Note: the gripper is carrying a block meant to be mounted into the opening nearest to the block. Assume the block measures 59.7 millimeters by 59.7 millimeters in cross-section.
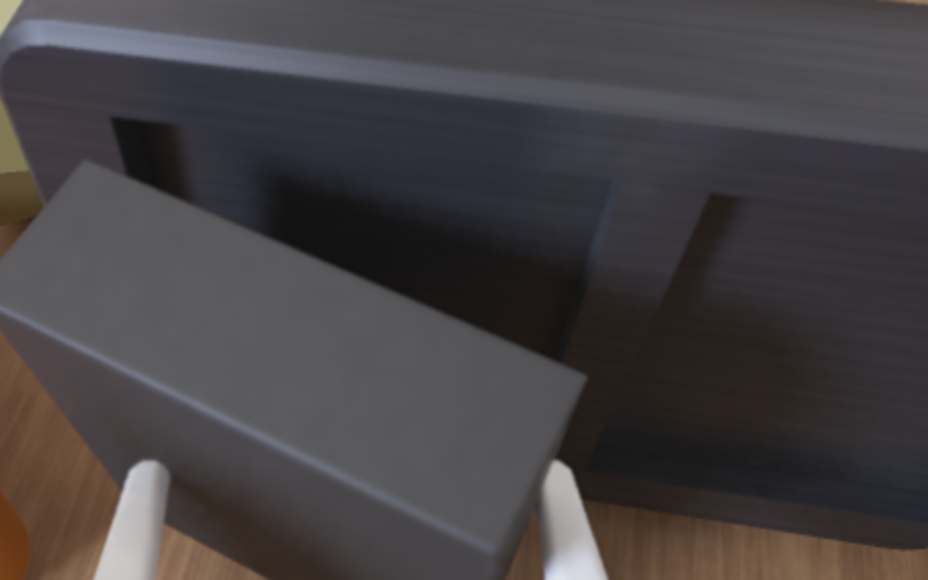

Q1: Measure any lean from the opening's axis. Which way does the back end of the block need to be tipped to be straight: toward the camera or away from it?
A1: The back end needs to be tipped toward the camera.
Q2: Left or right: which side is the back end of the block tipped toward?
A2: Left
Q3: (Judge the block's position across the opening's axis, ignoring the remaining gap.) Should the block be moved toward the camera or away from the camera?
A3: away from the camera
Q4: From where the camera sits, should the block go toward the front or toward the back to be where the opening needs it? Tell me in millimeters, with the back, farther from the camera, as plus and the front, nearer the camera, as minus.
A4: +2 mm
